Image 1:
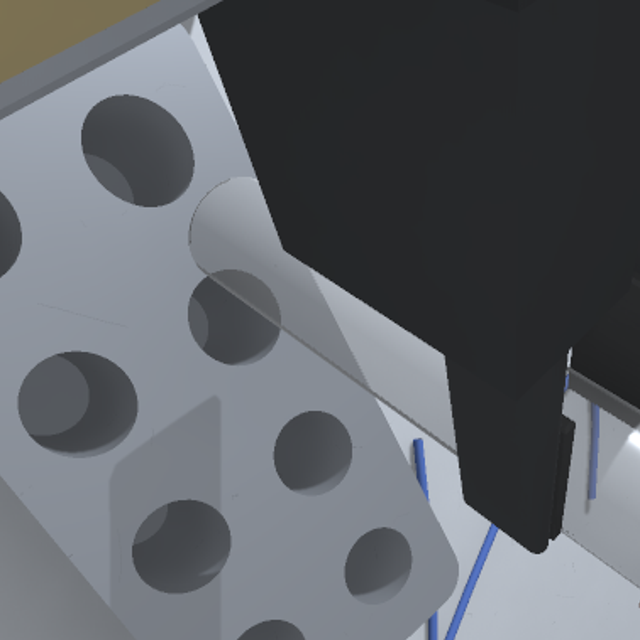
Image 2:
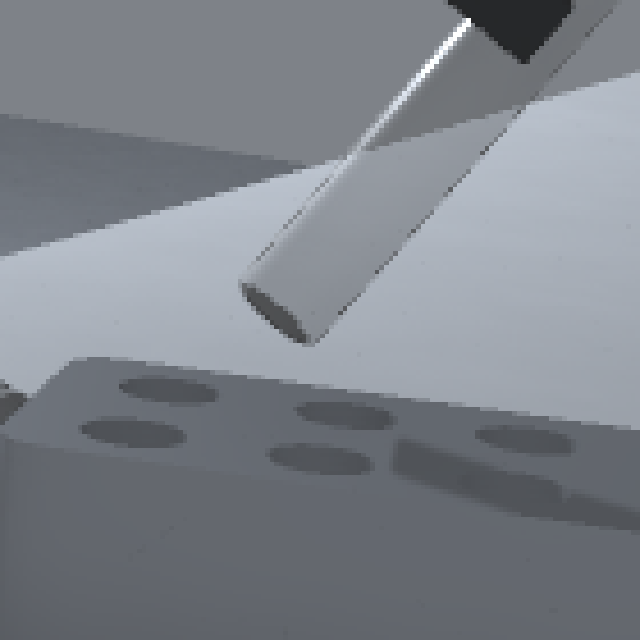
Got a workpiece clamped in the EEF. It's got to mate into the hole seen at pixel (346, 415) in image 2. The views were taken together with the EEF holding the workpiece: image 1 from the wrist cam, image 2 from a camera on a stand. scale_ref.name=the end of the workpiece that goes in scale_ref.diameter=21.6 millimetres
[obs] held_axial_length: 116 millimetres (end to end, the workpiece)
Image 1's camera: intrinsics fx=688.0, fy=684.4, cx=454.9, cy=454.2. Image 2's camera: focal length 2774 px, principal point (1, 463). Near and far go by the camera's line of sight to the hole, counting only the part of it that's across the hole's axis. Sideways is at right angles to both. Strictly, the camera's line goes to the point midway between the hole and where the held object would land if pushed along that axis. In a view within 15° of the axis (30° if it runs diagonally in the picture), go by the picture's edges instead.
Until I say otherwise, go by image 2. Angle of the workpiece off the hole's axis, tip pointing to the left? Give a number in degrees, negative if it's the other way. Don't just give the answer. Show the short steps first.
Tip at (274, 314)
50 mm back along its center line: (429, 137)
If it were straight, that would be at (300, 81)
The difference has a component of 135.2 px to the right
At about 4.83 px/mm, that's 135.2 / 4.83 = 28.0 mm
Its back end leans asin(28.0 / 50) = 34° that way, so its tip points to the left
Answer: 34

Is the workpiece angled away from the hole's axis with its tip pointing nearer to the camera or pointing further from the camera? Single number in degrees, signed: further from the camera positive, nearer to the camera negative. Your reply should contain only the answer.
3

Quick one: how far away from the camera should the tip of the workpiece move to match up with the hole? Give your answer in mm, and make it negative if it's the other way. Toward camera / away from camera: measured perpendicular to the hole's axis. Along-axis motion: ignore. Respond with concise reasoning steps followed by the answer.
Image 2: tip at (274, 314), hole at (346, 415)
Image 1: tip at (233, 228), hole at (236, 318)
Let g be the gap along the axis, d the offset away from image 2's camera, and s the offset to the right in image 2
s ≈ -17.6 mm
In image 2 it looks 19.7 mm out along the axis: 0.97 g + 0.25 d = 19.7
In image 1 it looks 2.7 mm out along the axis: 0.36 g + 0.83 d + 0.43 s = 2.7
Solving: g = 19.3 mm, d = 4.0 mm
Answer: -4.0

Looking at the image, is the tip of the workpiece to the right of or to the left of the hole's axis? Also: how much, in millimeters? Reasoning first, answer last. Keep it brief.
Tip at (274, 314), hole at (346, 415)
Gap along the axis ≈ 19.4 mm
Pushed straight in, it lands at (265, 401)
Its miss has a component of 82.6 px to the left
Scale that way ≈ 4.68 px/mm
Offset = 82.6 / 4.68 = 17.6 mm
Answer: 17.6 mm left

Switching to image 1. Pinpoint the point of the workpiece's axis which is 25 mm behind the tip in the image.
(316, 283)

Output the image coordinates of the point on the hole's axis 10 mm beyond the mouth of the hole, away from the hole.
(253, 316)

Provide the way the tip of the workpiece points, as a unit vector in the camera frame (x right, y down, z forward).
[-0.74, -0.54, 0.40]

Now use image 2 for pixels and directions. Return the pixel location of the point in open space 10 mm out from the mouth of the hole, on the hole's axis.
(352, 370)

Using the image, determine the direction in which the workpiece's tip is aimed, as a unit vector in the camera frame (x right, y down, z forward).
[-0.61, 0.72, 0.33]

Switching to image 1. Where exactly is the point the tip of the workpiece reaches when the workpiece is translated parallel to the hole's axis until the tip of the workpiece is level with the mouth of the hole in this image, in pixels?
(201, 241)
